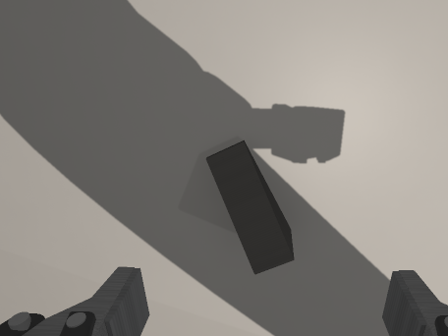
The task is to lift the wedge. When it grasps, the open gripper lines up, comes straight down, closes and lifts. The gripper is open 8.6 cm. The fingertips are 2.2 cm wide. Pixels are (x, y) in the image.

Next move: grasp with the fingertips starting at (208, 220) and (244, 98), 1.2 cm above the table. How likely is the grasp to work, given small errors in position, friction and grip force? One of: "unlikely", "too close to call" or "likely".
unlikely
